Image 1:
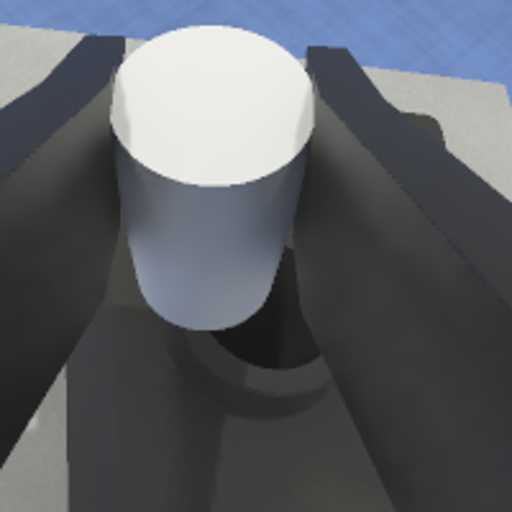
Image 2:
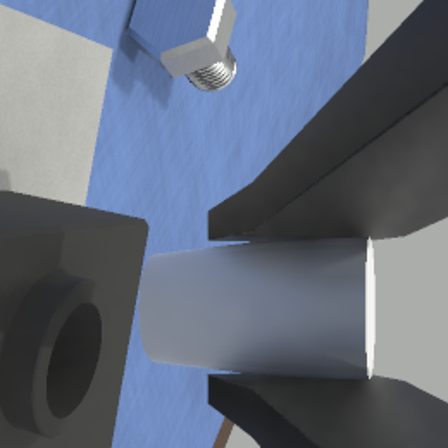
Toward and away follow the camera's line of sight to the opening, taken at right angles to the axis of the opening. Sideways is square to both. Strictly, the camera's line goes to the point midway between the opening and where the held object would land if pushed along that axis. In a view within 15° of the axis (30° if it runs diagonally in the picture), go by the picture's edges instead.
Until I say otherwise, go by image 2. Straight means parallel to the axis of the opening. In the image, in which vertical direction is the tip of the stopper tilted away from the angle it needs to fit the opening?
Down
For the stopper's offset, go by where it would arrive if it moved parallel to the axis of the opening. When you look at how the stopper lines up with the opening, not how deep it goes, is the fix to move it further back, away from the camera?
Yes
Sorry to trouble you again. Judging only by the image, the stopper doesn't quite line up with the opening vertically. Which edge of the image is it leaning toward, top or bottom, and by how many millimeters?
Top, 11.7 mm
